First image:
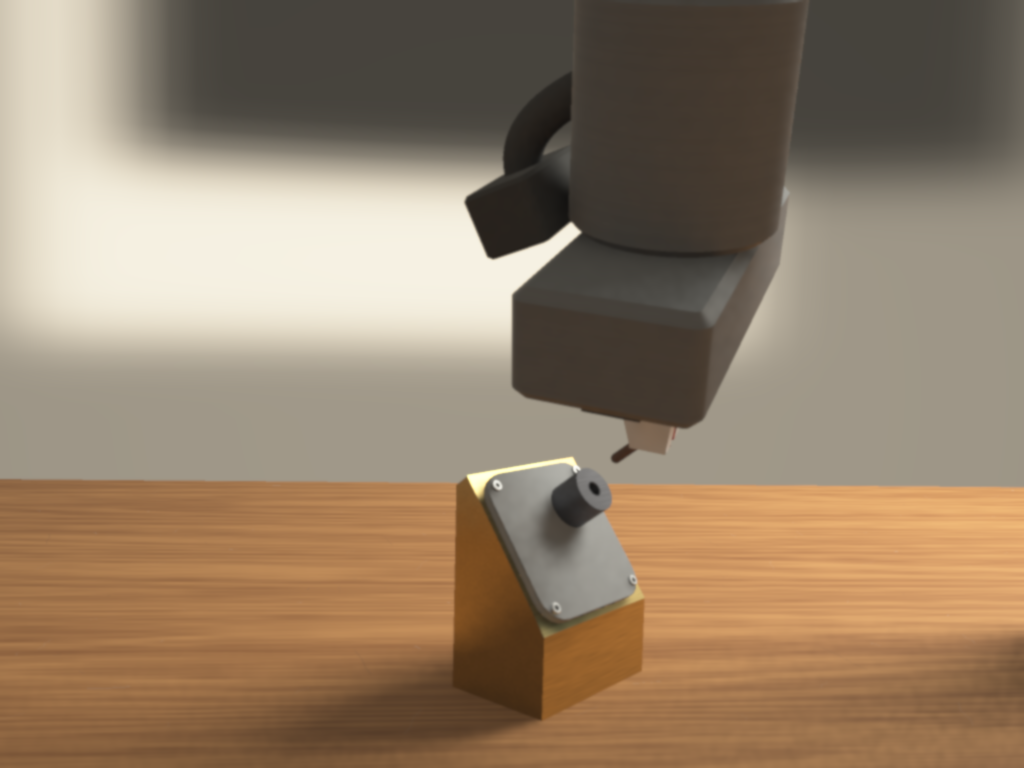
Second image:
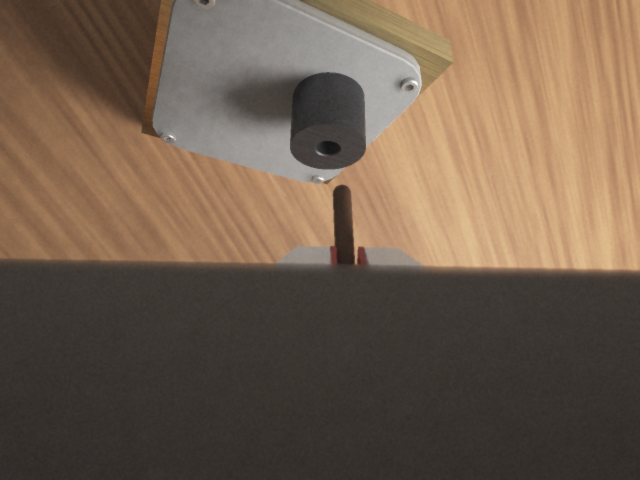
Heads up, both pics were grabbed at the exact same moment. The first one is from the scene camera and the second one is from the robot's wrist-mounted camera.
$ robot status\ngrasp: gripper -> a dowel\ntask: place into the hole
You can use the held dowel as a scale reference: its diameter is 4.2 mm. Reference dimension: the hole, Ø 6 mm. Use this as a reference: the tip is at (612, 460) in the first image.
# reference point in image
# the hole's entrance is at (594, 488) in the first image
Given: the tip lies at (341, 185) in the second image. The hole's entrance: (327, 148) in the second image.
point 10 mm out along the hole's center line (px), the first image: (611, 476)
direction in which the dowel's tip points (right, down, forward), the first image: [-0.66, 0.53, 0.54]
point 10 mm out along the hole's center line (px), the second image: (327, 183)
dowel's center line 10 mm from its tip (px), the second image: (343, 226)
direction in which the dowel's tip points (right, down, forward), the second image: [-0.02, -0.93, 0.37]
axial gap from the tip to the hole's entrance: 13.2 mm
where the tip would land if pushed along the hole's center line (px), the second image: (341, 138)
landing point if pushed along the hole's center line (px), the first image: (589, 476)
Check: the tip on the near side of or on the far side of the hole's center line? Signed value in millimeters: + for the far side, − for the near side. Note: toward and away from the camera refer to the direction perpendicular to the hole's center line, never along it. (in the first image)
2.1
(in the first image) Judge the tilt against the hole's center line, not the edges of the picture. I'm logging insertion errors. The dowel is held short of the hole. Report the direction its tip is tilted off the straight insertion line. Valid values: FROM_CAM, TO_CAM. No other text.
TO_CAM
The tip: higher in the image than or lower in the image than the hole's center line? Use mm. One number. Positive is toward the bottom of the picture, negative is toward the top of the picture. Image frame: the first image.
-5.0
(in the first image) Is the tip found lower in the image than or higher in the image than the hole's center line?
higher
